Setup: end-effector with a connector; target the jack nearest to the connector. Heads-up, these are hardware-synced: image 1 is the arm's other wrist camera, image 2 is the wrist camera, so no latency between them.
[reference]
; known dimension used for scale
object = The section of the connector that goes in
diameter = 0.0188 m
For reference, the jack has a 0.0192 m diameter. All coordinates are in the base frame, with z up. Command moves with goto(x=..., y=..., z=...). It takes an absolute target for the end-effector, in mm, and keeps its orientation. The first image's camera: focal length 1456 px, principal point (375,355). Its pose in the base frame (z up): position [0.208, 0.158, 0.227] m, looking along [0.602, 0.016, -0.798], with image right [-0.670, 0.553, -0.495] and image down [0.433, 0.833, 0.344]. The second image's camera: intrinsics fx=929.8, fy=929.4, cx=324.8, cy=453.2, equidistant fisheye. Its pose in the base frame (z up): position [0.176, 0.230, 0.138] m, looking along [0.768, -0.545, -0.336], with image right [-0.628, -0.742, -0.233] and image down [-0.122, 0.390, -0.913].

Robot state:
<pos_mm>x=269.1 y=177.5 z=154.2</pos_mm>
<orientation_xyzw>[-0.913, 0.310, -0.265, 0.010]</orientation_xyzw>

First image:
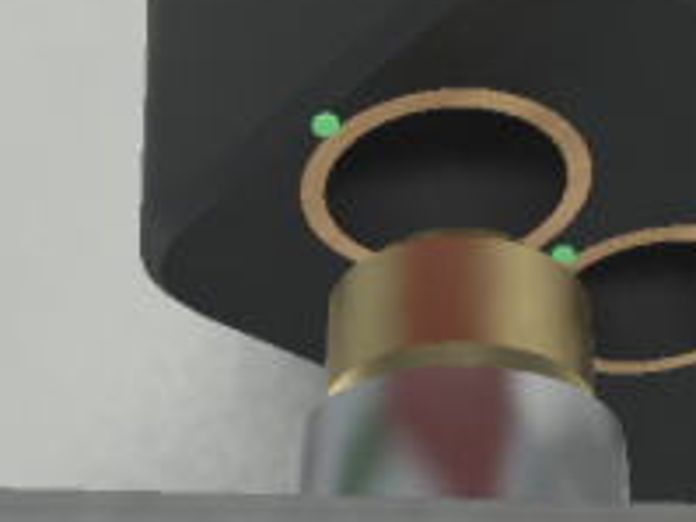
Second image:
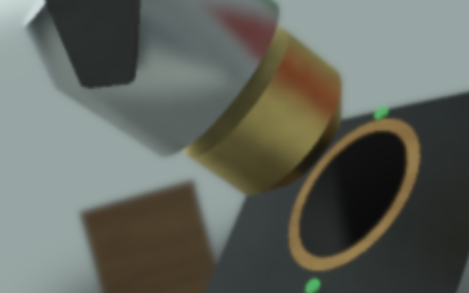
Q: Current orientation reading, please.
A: [-0.913, 0.310, -0.265, 0.010]
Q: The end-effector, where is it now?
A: x=269.1 y=177.5 z=154.2
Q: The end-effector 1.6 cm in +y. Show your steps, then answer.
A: Now at x=269.1 y=177.5 z=154.2
Move by x=0.0 y=16.0 z=0.0
x: 269.1 + 0.0 = 269.1
y: 177.5 + 16.0 = 193.5
z: 154.2 + 0.0 = 154.2
So: goto(x=269.1, y=193.5, z=154.2)
